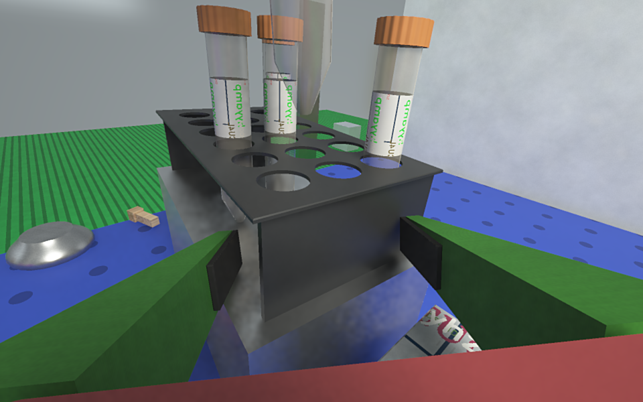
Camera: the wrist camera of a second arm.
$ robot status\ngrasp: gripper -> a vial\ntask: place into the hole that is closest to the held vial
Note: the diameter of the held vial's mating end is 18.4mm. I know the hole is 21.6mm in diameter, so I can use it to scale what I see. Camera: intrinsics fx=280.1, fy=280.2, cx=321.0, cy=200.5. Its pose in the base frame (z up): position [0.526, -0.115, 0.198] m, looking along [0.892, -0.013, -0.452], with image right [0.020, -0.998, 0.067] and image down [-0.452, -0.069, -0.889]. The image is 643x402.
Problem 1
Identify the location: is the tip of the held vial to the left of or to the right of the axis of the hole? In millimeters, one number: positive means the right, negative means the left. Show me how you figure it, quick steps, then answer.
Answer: Leading end at x=304, y=113, hole at x=283, y=179
Gap along the axis ≈ 26.6 mm
Pushed straight in, it lands at x=301, y=182
Its miss has a component of 18.2 px to the right
Scale that way ≈ 2.52 px/mm
Offset = 18.2 / 2.52 = 7.2 mm
Answer: +7.2
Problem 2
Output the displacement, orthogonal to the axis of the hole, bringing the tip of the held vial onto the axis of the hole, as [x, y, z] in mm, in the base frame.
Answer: [1.2, 7.4, 0.0]
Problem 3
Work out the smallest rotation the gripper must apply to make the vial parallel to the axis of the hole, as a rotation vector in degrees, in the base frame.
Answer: [3, 5, 0]
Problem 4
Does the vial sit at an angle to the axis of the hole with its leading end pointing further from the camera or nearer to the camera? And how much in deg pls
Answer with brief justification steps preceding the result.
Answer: If it were straight, the vial would be seen about 80° from end-on
It's seen about 75° from end-on
Its rear end leans 80 - 75 = 5° nearer to the camera, so its leading end points further from the camera
Answer: Further, 5°
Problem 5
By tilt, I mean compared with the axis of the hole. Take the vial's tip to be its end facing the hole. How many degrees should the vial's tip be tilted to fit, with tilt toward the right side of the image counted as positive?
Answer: -4°
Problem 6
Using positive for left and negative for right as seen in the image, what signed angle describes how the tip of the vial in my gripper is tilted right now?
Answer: -4°
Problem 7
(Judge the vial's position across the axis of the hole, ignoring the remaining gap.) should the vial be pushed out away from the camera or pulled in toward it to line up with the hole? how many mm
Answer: pushed out away from the camera, 2.0 mm
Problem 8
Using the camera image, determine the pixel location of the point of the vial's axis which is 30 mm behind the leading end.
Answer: x=301, y=10
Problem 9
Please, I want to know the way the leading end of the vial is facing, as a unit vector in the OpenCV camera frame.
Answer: [0.00, 0.85, 0.53]
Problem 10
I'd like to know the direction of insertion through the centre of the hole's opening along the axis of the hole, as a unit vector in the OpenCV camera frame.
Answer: [-0.07, 0.89, 0.45]
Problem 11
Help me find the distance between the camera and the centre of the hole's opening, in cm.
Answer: 11.4 cm
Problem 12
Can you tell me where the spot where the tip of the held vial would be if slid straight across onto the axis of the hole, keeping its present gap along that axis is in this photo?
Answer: x=284, y=111
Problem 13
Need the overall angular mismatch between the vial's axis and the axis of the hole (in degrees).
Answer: 6°
